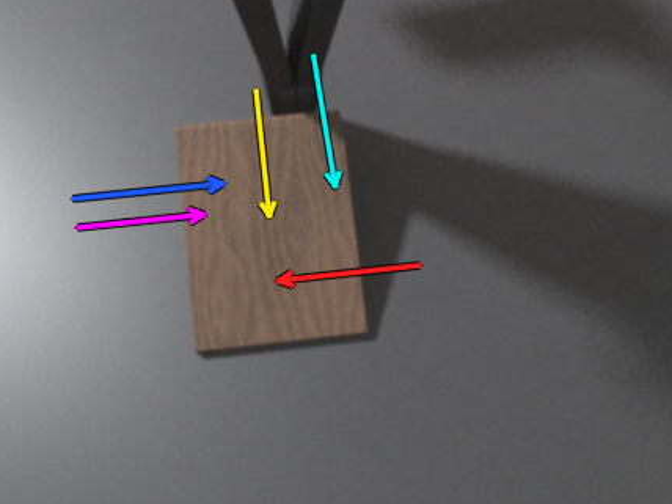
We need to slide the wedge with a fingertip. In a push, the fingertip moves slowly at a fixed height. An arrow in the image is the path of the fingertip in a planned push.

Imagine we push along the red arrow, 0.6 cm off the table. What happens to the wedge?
It slides, and turns clockwise by about 35° (seen from above).
